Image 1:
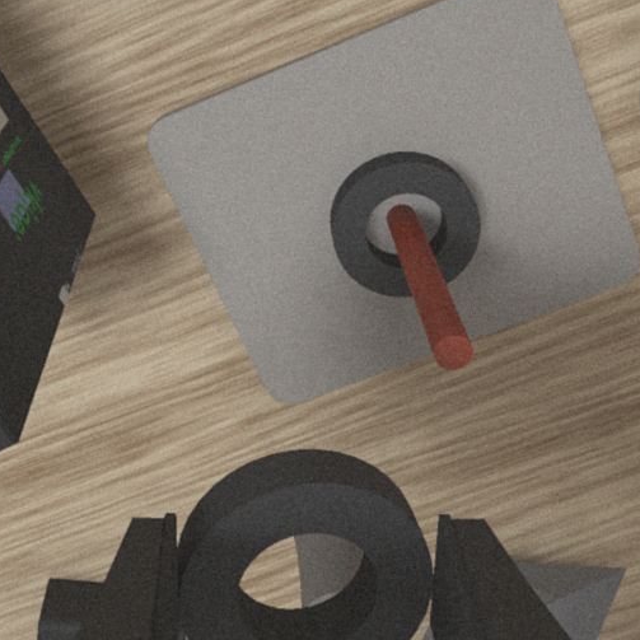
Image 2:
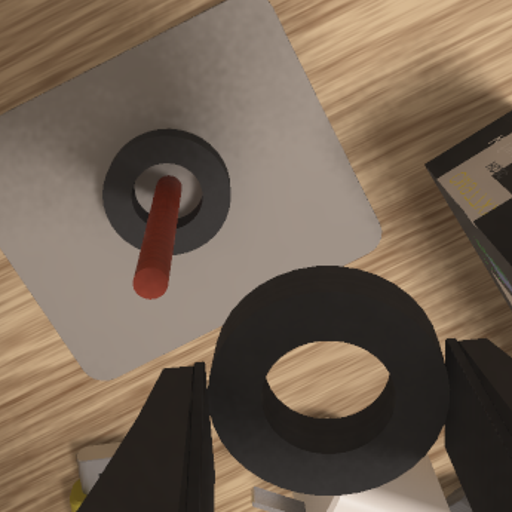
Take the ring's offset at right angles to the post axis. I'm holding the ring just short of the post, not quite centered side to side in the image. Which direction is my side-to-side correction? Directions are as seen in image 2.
Leftward.
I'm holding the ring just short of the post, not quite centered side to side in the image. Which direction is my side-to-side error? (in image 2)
Rightward.
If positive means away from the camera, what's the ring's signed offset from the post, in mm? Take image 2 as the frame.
-6.5 mm
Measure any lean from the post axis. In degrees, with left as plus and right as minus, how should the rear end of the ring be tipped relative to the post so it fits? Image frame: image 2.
-7°
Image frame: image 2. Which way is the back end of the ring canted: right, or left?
It's canted left.
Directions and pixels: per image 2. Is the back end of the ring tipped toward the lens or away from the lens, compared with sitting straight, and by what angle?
Away from the lens, 3°
